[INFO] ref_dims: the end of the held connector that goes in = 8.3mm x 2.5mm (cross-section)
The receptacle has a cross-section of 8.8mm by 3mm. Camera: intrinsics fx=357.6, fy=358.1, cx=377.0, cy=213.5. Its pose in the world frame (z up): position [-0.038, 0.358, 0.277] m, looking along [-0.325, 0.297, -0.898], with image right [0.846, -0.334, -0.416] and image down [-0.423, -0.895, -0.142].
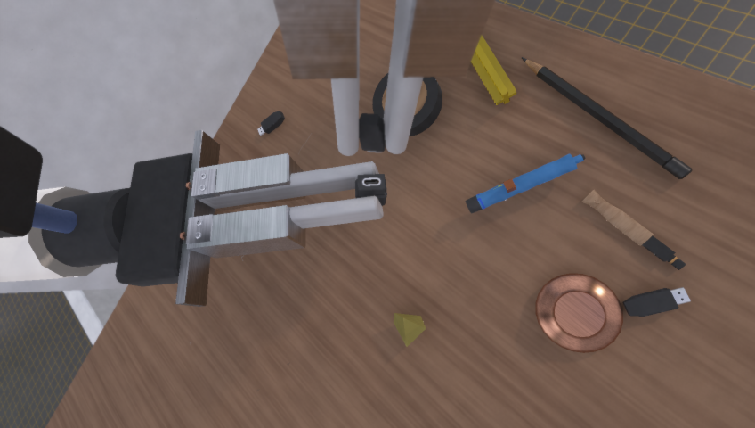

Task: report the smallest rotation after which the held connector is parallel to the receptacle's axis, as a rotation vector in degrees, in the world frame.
[-1, 8, 0]
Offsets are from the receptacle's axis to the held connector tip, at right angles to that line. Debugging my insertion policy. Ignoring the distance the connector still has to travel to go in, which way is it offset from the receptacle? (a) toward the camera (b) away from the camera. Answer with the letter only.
b
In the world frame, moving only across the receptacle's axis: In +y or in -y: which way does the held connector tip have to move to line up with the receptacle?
-y
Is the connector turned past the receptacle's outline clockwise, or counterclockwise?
clockwise
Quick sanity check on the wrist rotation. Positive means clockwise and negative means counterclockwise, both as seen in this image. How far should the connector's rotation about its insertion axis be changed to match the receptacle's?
-10.6°
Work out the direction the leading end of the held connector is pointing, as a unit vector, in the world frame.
[-0.36, 0.01, -0.93]
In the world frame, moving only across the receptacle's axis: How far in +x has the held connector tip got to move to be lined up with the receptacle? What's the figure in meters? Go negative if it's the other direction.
-0.002
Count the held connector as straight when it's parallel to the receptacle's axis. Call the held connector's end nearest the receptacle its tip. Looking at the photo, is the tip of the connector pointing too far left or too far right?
It's pointing too far right.
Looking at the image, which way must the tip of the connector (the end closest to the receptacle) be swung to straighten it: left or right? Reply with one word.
left
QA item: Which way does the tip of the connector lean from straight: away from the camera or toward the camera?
The tip leans 4.1° away from the camera.
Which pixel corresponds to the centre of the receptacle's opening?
(371, 181)
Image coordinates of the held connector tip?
(375, 150)
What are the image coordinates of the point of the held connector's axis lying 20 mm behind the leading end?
(371, 130)
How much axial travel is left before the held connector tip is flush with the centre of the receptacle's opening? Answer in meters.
0.030 m
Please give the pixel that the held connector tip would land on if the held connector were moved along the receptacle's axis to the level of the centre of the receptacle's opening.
(372, 176)
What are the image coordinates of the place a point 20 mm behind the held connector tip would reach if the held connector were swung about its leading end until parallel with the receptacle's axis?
(377, 128)
